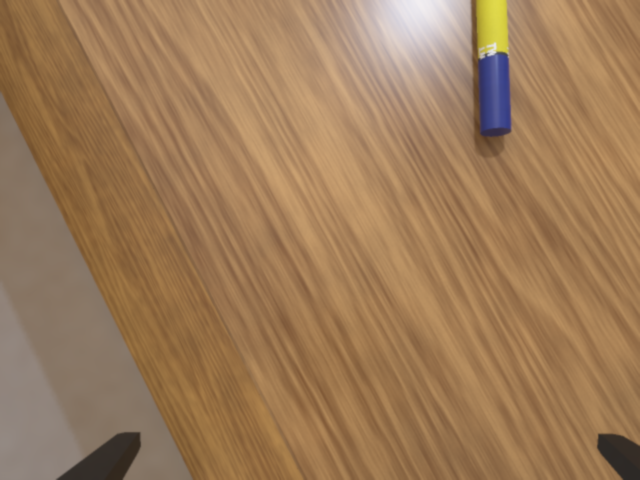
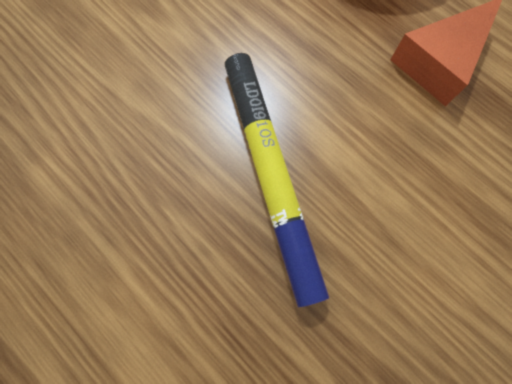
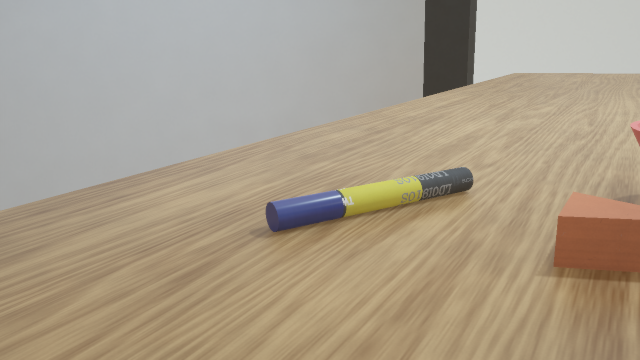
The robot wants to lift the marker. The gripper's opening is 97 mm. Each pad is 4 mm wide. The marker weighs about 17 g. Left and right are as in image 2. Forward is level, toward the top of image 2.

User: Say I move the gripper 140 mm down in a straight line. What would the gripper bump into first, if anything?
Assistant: Nothing
